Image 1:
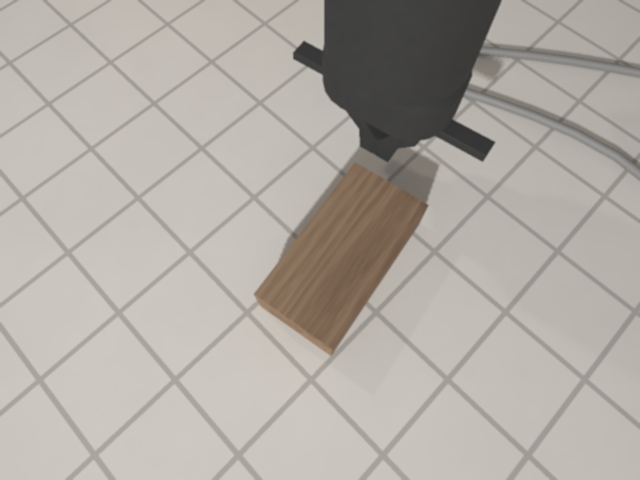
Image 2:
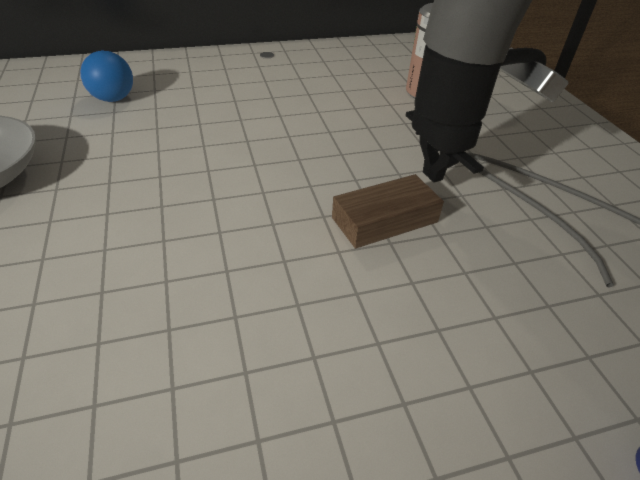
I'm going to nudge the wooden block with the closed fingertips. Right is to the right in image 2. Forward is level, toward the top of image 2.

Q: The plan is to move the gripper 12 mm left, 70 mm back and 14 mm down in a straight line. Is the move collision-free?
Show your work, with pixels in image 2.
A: Path of the gripper's tip: [432, 176] to [430, 226]
Height above the table: 24 mm to 10 mm
After 25 mm, a finger hits the wooden block at [427, 194].
Answer: No
